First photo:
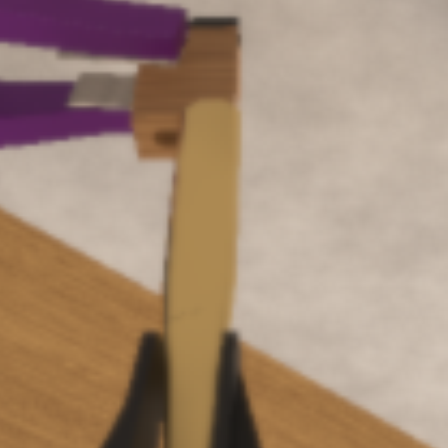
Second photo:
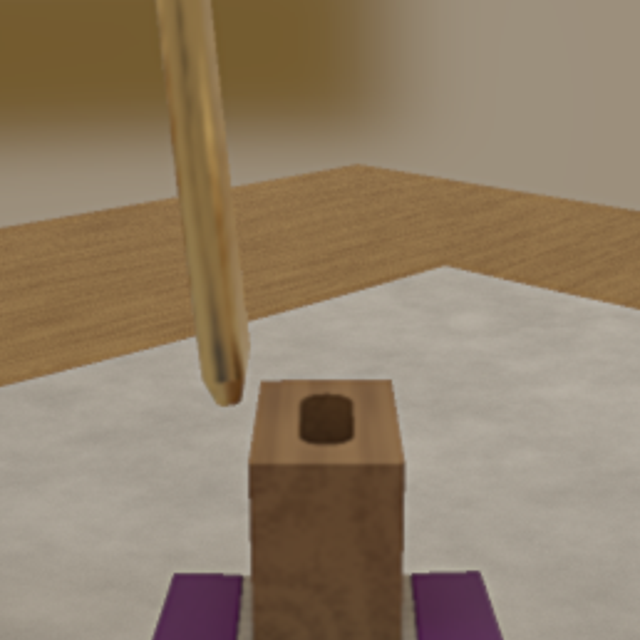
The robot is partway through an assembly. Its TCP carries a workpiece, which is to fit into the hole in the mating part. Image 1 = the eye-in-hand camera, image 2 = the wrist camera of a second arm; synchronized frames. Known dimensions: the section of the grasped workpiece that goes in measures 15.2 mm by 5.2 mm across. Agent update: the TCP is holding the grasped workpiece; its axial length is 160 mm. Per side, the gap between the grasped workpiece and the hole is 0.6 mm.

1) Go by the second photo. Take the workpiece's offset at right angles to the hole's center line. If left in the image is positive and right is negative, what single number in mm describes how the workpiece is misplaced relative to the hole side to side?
+11 mm

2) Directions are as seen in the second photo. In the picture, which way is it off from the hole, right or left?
left

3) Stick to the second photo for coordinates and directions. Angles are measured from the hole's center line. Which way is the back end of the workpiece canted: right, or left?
It's canted left.

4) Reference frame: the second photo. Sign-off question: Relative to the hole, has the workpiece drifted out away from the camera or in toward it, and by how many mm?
Out away from the camera, 8 mm
